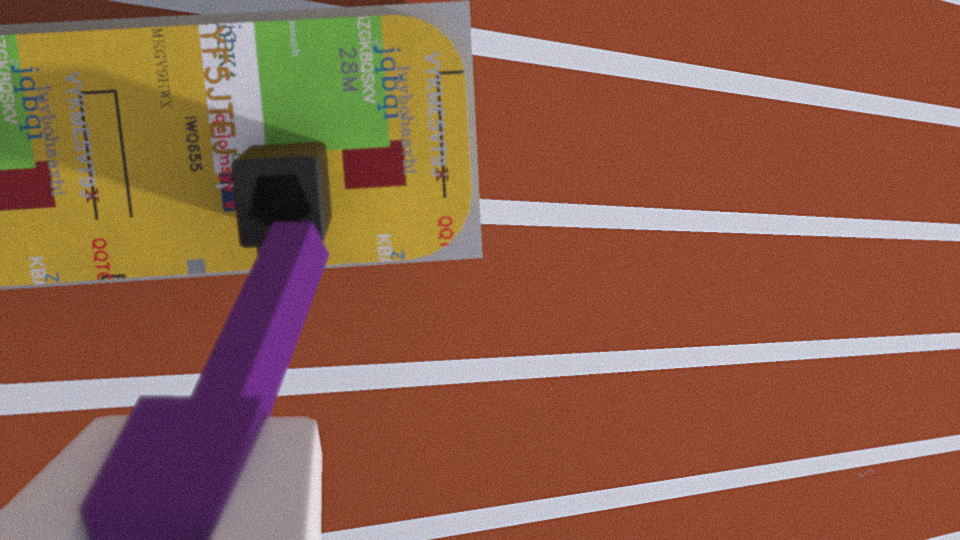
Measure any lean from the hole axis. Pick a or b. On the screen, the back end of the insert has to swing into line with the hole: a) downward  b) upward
b
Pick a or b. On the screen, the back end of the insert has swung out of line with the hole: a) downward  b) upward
a
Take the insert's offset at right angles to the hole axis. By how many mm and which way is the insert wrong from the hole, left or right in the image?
2.9 mm right
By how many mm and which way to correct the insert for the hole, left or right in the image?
2.9 mm left
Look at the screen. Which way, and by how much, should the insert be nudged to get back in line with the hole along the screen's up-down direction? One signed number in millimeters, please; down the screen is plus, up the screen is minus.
-5.7 mm
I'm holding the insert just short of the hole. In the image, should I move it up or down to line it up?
up
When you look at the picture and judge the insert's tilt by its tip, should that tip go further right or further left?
The tip should go further left.
